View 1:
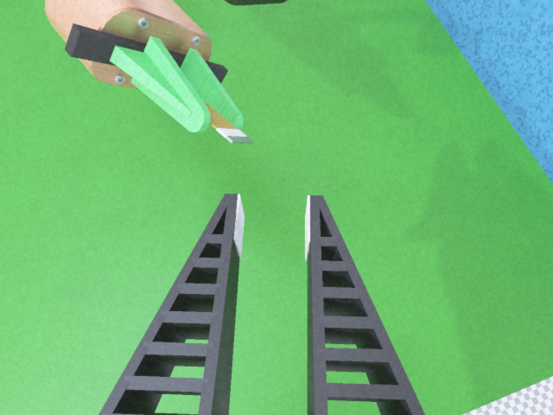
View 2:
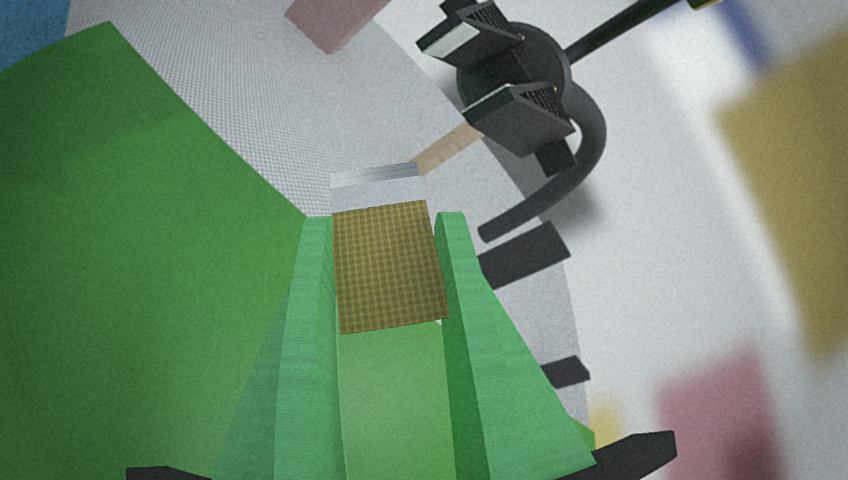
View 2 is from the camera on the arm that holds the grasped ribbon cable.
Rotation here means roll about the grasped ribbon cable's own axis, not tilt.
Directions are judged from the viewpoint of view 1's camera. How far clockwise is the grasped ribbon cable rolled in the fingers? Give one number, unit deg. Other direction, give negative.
4

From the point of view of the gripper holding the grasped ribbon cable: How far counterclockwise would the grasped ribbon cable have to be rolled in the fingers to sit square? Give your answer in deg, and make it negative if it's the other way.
-4

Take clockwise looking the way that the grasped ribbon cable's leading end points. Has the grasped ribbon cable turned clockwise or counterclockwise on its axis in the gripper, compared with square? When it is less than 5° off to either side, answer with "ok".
ok

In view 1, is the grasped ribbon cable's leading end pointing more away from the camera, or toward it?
Toward

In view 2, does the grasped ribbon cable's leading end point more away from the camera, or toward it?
Away

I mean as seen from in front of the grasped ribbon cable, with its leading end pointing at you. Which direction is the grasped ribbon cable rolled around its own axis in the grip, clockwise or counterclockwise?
Clockwise
